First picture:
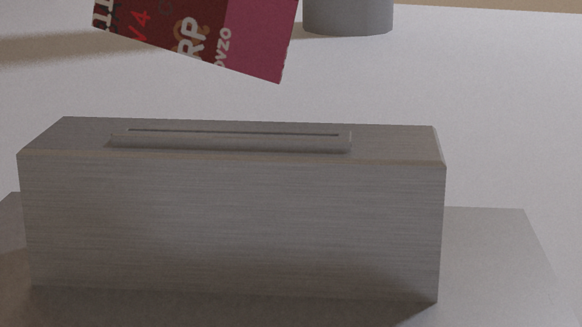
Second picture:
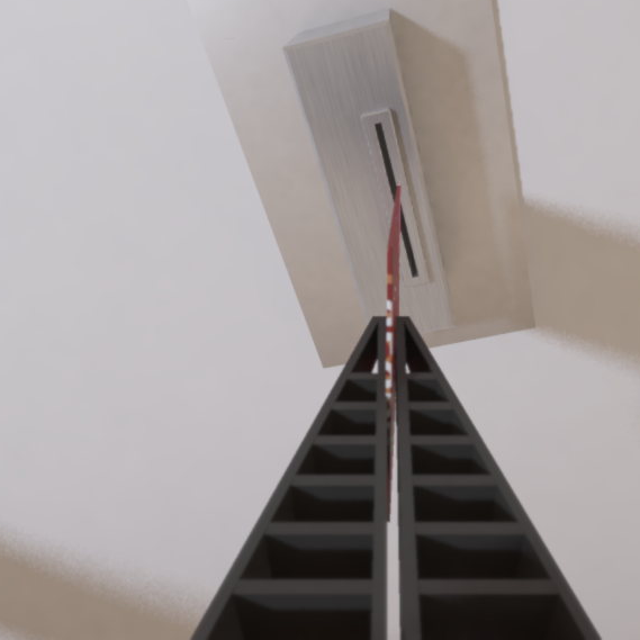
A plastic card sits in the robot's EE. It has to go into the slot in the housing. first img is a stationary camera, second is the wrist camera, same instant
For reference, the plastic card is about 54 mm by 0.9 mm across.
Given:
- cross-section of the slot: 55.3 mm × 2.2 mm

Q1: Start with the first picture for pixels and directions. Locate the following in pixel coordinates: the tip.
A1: (183, 54)
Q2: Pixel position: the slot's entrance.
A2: (231, 131)
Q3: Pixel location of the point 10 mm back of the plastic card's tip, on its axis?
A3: (189, 16)
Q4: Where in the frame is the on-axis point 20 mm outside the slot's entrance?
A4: (229, 56)
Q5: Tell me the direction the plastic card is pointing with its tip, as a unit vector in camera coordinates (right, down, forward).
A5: [-0.22, 0.91, 0.36]
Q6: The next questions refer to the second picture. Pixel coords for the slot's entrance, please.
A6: (398, 205)
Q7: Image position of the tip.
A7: (398, 268)
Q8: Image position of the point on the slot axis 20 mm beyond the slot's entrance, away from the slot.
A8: (398, 230)
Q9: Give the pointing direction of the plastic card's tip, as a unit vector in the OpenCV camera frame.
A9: [0.04, -0.32, 0.95]
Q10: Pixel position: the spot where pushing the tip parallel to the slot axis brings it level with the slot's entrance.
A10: (397, 241)
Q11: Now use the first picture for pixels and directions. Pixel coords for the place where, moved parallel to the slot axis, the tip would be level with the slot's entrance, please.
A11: (186, 127)
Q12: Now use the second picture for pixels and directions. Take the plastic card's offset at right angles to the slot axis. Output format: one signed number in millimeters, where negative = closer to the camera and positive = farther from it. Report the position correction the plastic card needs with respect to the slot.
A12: -13
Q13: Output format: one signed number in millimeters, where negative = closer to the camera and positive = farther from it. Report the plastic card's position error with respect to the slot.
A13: 13
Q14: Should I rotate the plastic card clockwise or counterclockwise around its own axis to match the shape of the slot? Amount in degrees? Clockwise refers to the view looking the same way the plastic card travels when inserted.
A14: Counterclockwise, 13.7 degrees
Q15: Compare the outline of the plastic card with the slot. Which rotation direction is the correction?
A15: Counterclockwise
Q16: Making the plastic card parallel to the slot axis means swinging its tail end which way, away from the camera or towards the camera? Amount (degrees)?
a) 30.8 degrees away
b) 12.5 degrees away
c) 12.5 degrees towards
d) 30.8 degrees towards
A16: b
